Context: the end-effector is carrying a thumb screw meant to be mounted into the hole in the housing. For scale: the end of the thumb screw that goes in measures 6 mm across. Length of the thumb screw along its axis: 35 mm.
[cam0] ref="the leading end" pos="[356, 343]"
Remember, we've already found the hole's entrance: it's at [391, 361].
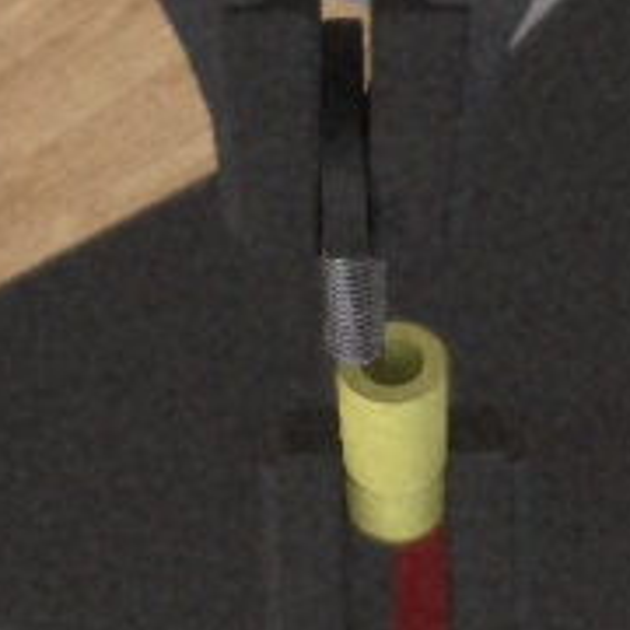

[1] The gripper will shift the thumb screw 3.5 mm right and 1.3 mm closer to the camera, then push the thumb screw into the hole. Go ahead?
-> Yes. It's already straight, so go ahead.

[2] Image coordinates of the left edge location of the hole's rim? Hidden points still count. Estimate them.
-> [359, 362]

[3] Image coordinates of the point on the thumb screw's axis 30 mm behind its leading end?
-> [344, 108]

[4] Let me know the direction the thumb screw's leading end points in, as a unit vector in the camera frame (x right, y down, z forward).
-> [0.05, 0.78, 0.63]

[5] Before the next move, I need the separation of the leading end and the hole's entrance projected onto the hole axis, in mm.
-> 1.4 mm

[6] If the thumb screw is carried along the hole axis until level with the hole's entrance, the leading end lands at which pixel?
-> [357, 352]

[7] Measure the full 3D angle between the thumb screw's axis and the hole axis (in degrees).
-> 0.0°
